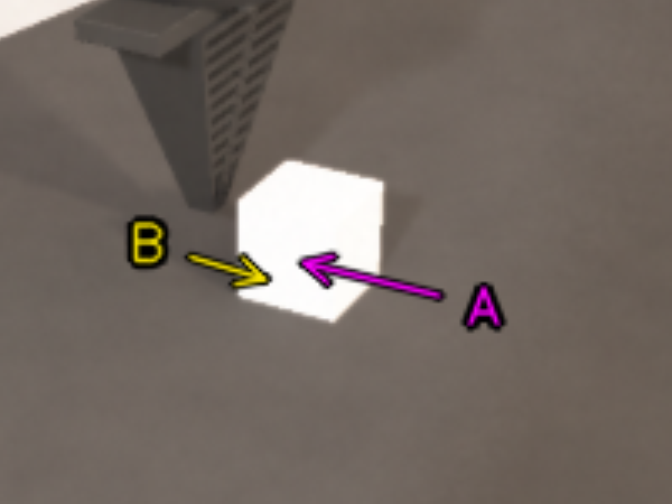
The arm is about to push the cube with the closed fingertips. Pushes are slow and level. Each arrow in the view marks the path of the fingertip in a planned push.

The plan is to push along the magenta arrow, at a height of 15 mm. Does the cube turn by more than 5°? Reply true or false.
true
